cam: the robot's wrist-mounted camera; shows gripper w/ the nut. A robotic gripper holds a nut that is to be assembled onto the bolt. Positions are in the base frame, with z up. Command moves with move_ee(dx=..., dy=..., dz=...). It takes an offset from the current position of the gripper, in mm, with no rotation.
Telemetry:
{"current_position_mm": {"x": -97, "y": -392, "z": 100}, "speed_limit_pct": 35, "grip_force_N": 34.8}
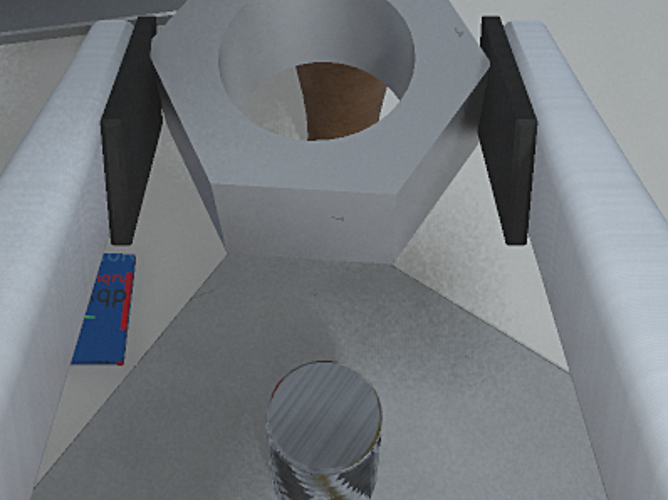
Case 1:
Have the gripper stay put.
move_ee(dx=0, dy=0, dz=0)
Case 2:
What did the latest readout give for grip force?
34.8 N
